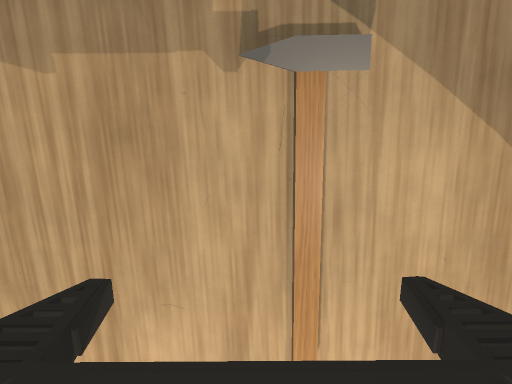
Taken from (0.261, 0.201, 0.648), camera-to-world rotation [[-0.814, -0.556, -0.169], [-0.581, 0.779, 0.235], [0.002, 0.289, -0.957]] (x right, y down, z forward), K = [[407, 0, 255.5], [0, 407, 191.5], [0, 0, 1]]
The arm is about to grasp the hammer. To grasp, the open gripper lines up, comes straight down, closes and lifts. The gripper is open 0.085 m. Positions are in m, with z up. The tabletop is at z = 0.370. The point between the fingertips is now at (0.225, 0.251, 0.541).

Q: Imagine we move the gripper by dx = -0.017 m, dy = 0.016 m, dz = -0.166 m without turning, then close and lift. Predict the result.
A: It swings in the fingers, since they grip too far from its center of mass.

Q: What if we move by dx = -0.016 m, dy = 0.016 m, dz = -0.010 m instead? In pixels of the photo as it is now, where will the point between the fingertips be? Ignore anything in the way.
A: (268, 332)

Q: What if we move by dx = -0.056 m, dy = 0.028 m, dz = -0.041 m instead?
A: (325, 352)

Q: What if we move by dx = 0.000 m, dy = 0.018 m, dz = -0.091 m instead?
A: (236, 223)

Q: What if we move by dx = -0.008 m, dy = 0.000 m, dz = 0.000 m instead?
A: (279, 303)

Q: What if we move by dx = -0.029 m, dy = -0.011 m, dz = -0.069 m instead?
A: (319, 227)

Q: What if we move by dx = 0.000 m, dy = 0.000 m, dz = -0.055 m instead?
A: (256, 222)

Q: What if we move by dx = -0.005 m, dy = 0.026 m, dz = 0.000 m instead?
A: (223, 356)

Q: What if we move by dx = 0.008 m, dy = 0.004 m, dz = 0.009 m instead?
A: (224, 300)
